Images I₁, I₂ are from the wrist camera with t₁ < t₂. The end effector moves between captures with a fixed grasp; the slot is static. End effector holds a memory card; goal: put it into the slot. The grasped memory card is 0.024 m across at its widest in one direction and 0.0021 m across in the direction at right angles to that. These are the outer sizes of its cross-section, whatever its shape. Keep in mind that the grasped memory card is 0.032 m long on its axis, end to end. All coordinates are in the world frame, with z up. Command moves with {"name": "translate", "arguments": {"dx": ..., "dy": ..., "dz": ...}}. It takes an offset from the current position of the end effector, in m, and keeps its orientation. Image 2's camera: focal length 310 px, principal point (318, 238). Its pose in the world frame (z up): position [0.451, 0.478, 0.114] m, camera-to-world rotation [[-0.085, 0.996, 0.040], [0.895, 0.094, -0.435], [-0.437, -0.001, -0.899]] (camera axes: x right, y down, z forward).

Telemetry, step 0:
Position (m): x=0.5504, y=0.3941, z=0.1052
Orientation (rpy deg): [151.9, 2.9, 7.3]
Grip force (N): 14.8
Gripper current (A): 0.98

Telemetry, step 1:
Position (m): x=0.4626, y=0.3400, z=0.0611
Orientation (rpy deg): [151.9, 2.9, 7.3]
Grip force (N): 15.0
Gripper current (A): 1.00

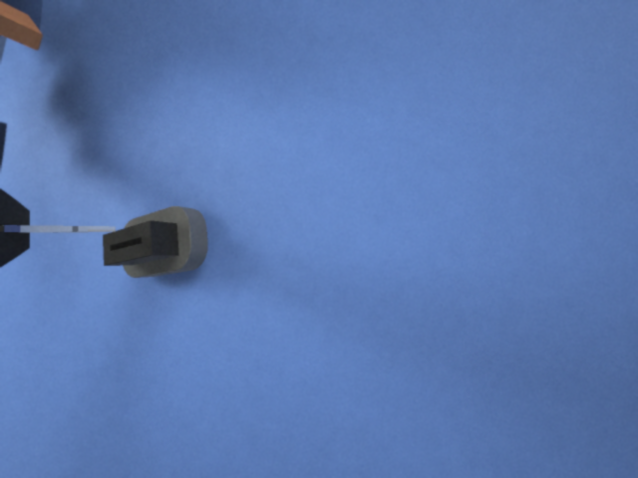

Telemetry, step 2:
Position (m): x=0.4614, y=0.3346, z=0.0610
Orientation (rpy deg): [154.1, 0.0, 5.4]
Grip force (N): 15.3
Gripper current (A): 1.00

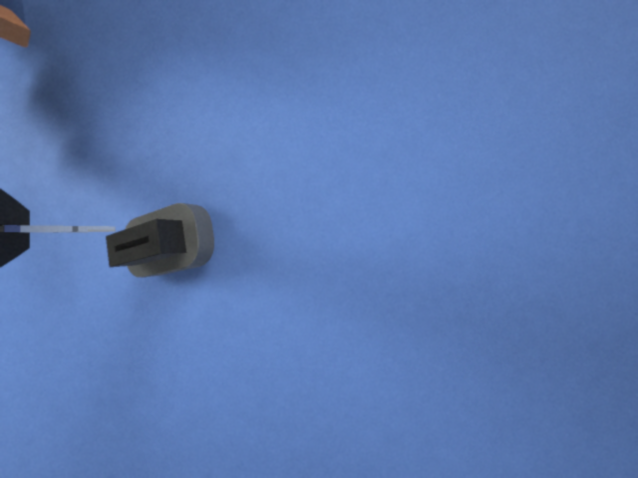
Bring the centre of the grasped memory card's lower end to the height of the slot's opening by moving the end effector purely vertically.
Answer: {"name": "translate", "arguments": {"dx": 0.0000, "dy": 0.0000, "dz": -0.0128}}
